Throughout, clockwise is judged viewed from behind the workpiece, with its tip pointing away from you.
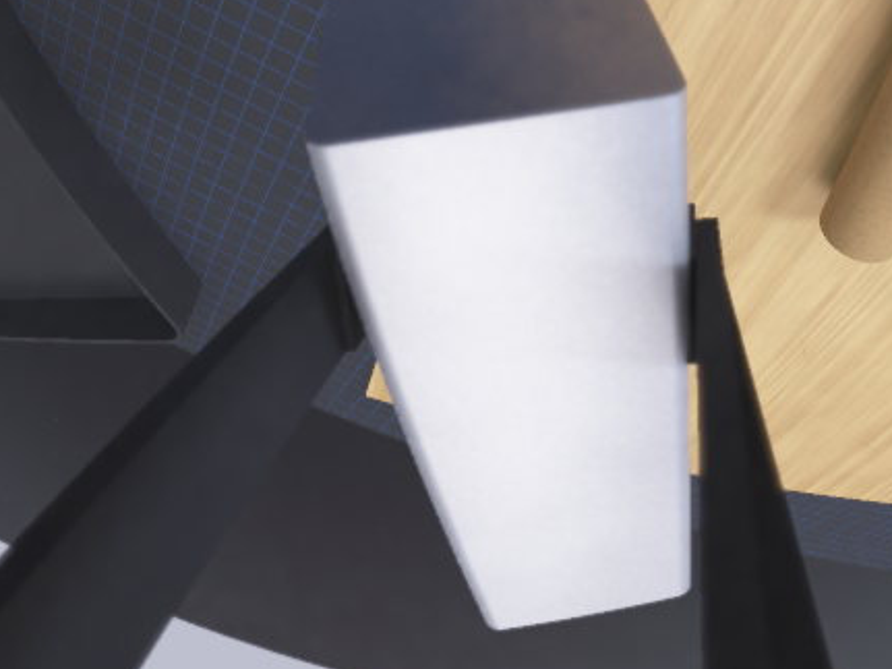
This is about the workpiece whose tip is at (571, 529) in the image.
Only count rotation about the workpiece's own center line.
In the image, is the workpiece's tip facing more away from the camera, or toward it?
Away
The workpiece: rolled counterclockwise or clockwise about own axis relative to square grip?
Counterclockwise
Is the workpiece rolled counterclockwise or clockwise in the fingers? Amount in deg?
Counterclockwise, 15°
